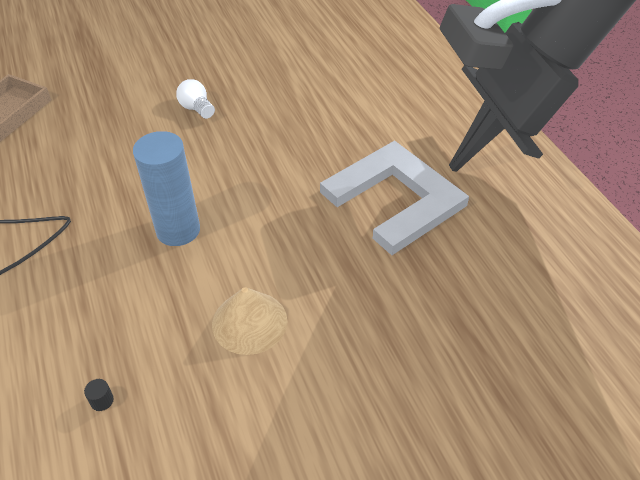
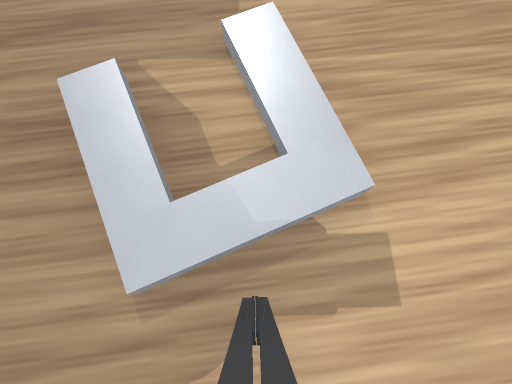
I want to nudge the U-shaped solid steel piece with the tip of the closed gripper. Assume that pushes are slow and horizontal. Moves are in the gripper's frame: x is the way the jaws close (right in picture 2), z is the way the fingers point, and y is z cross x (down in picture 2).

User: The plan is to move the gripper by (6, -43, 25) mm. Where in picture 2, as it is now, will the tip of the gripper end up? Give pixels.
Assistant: (266, 176)

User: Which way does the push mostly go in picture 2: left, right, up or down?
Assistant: up

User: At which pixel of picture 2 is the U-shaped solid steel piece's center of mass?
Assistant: (217, 150)

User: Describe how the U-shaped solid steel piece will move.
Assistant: It slides, and turns counterclockwise by about 15° (seen from above).
